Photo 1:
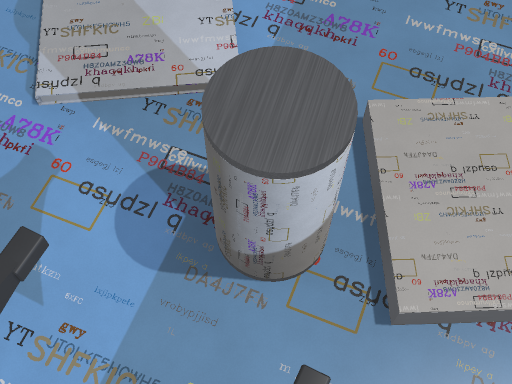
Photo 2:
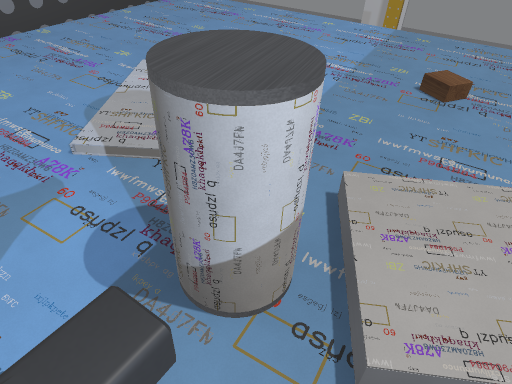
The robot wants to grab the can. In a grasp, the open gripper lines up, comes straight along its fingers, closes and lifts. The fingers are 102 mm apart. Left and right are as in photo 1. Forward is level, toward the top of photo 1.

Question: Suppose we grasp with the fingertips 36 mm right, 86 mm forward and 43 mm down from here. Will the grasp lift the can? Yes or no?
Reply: Yes
